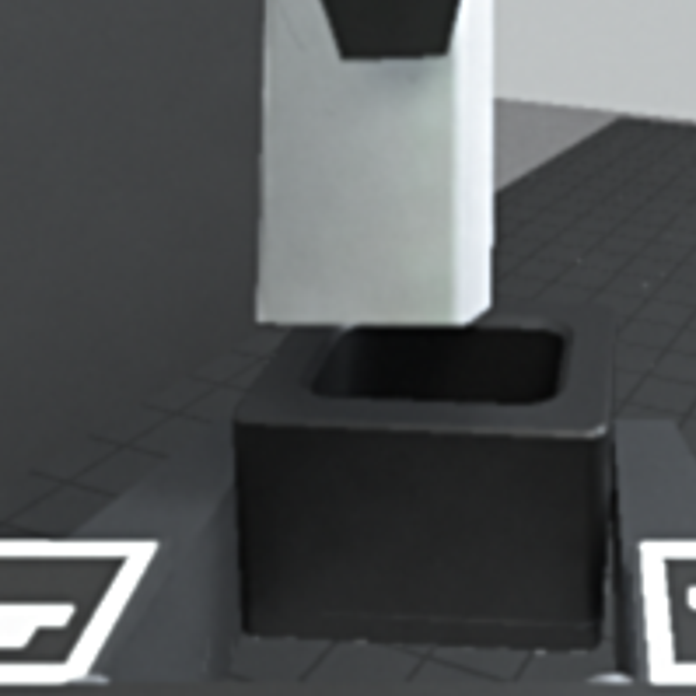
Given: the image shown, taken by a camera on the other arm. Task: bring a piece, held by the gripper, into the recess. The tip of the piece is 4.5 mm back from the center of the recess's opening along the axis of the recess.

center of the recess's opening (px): (443, 354)
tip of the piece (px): (378, 313)
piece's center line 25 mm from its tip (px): (382, 80)
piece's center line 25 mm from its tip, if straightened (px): (374, 86)
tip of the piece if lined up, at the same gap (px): (443, 315)

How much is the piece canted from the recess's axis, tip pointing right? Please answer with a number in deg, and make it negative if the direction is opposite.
-1

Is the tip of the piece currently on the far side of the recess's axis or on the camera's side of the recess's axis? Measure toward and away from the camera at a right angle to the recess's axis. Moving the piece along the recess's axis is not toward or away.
far side

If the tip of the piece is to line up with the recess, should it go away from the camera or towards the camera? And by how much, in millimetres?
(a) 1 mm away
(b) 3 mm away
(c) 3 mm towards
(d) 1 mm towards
d

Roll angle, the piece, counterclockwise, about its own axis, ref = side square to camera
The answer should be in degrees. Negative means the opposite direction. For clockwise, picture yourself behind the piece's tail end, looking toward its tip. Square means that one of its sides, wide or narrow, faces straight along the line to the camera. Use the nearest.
-16

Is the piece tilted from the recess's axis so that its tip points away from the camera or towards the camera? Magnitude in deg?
towards, 17°

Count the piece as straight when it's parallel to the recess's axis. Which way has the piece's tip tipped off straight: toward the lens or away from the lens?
Toward the lens, by 17°.

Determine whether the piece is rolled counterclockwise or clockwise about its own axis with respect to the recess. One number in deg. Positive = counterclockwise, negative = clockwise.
-3
